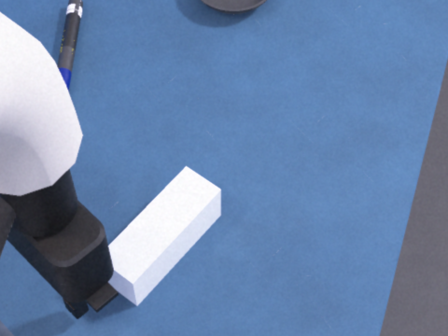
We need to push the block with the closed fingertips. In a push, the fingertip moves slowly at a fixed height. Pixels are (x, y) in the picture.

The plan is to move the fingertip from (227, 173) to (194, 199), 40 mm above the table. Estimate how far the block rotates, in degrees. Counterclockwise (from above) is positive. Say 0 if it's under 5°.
0
